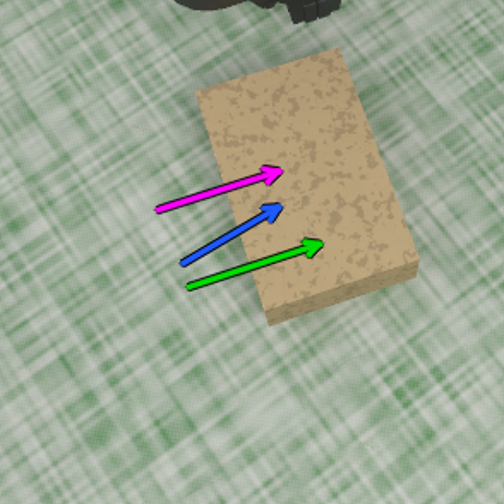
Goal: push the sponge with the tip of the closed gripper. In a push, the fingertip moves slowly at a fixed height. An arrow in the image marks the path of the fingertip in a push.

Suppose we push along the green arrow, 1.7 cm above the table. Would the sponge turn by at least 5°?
Yes.
